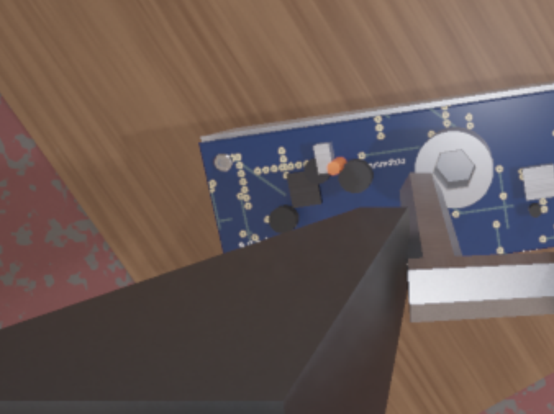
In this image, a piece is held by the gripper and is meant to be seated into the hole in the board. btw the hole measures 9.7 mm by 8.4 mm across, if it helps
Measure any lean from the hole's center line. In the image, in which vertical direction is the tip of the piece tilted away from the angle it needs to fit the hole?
Up
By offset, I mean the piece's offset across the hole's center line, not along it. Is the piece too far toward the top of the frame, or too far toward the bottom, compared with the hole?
Too far toward the bottom
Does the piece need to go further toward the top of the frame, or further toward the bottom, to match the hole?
Further toward the top
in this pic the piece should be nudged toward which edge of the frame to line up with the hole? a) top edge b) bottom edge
a
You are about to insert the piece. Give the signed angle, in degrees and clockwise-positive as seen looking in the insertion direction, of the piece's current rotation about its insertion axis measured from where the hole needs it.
+8°
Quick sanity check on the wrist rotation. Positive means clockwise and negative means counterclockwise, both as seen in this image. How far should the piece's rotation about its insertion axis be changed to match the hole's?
-8°
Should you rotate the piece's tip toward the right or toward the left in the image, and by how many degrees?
Toward the right, 8°
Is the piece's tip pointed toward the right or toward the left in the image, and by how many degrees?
Toward the left, 8°
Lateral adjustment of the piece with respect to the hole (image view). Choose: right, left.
Right
